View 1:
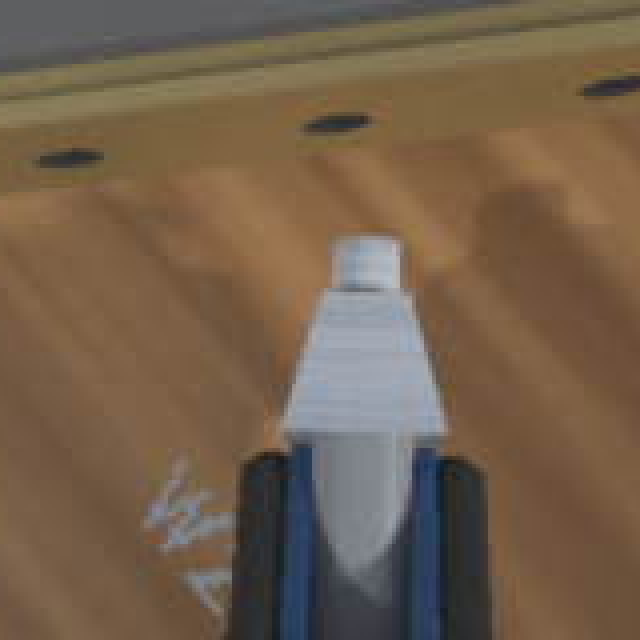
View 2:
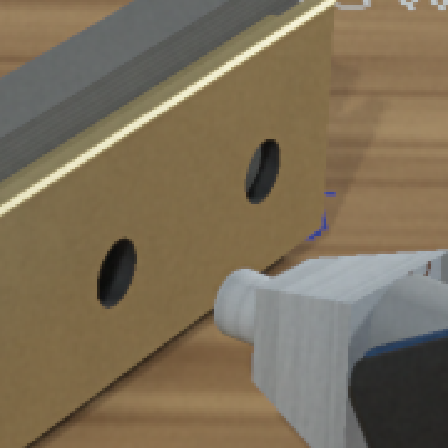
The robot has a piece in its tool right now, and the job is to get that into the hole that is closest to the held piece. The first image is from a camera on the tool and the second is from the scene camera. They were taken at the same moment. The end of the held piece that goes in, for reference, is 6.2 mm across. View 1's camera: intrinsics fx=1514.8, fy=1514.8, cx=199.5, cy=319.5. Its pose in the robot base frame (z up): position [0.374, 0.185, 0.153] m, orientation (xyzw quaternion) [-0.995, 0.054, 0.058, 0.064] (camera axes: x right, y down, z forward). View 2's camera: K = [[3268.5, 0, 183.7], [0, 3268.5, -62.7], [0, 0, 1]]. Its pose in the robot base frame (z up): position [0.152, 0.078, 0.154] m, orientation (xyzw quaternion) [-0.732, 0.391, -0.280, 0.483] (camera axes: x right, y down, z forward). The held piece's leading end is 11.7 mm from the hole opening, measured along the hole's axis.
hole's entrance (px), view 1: (337, 124)
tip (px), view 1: (367, 243)
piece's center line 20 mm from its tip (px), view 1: (362, 459)
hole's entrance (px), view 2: (116, 273)
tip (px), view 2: (234, 301)
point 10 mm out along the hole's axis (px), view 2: (210, 304)
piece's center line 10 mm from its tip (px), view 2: (322, 336)
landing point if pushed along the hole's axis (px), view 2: (125, 265)
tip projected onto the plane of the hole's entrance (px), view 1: (352, 121)
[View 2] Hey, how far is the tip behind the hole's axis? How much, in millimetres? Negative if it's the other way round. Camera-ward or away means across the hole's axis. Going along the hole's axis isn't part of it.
1.1
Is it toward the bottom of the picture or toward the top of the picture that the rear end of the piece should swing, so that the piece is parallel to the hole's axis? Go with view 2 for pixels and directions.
up
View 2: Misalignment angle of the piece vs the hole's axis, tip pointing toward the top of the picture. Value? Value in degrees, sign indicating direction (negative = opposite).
2.7
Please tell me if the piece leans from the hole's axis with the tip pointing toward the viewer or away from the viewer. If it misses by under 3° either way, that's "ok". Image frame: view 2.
away
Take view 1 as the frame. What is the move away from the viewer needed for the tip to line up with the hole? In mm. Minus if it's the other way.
0.2
